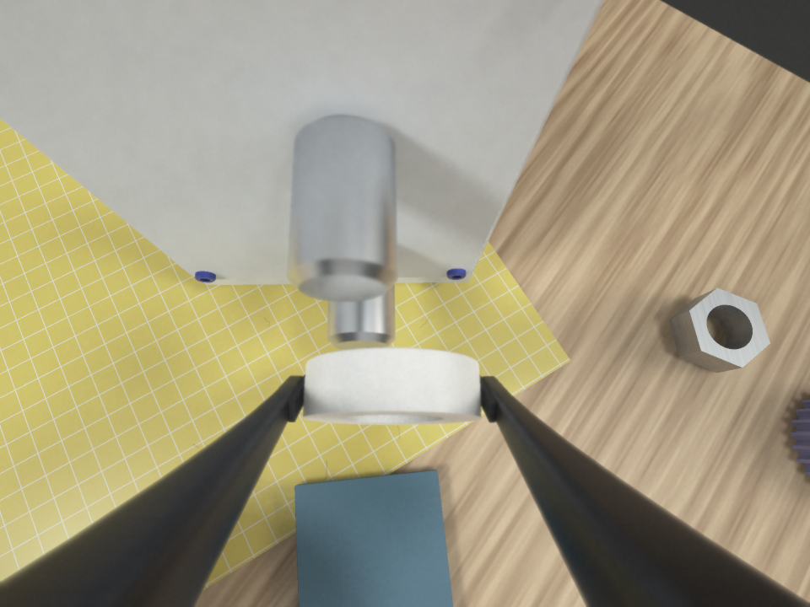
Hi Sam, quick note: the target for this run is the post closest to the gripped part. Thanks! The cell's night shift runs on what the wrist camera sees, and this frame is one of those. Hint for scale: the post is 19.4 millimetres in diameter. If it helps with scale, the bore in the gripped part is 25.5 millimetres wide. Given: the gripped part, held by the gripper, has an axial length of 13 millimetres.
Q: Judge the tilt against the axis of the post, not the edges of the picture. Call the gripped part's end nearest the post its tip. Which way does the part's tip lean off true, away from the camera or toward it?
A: Away
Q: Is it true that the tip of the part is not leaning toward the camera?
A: Yes
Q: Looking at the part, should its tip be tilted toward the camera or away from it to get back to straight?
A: toward
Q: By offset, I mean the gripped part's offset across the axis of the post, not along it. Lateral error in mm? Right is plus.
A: 8 mm
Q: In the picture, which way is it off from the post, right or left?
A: right
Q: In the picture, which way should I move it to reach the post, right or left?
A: left
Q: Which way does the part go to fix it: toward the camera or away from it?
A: Away from the camera, 10 mm.
